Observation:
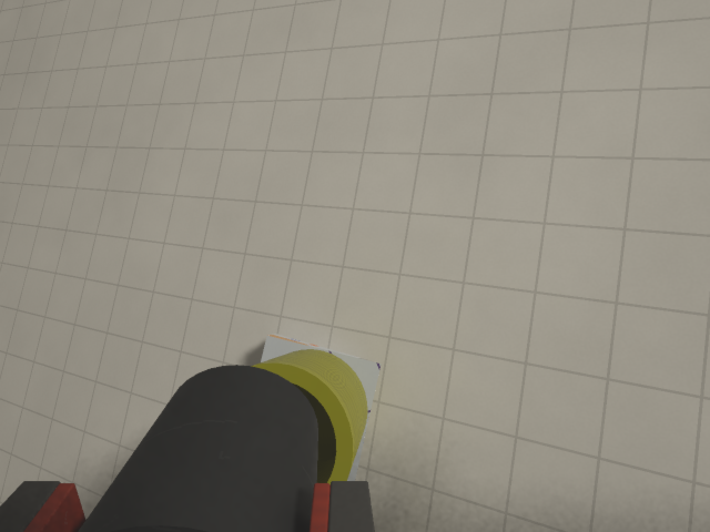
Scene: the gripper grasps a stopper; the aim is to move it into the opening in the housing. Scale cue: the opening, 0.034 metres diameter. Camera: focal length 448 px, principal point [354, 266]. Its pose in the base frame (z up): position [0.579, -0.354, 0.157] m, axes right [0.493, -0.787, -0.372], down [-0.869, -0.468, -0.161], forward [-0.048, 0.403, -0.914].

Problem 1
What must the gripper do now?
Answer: Swing the stopper's tail end 5° left and 28° toward the top of the picture, pivoting on its leading end. Move the stopper 0.8 mm left and 10.3 mm toward the bottom of the picture. Then slide it straight in.
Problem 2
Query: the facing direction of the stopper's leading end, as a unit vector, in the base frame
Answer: [0.28, 0.55, -0.79]
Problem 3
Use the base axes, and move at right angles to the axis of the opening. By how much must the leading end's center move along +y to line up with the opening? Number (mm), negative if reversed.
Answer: -4.6
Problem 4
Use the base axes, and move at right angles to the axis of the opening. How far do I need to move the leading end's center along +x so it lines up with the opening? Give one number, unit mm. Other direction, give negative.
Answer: -9.2
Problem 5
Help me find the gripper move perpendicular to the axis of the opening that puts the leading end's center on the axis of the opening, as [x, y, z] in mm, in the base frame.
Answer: [-9.2, -4.6, -0.4]
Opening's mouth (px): [271, 446]
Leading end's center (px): [242, 428]
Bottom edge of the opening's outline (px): [270, 514]
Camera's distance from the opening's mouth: 12.7 cm
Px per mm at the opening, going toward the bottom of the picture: 4.0
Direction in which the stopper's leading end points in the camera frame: [0.00, -0.37, 0.93]
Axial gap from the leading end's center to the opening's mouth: 24.1 mm
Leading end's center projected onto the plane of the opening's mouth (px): [275, 405]
